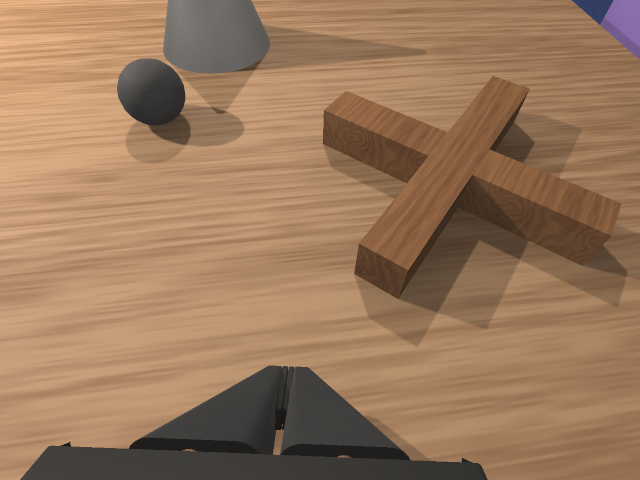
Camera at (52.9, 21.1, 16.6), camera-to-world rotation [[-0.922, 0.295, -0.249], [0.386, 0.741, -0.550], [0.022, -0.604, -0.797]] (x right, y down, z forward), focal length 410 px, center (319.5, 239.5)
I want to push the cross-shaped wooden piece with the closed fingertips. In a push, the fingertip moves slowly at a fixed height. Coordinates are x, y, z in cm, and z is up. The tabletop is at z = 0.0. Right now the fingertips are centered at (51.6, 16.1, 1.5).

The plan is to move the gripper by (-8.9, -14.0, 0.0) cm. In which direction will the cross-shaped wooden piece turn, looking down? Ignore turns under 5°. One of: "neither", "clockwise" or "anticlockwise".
clockwise

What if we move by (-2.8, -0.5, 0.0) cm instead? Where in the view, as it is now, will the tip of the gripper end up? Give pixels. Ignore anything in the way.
(352, 336)

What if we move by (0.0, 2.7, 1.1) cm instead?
(317, 444)

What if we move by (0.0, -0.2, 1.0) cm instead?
(285, 359)

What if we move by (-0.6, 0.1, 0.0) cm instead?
(303, 370)
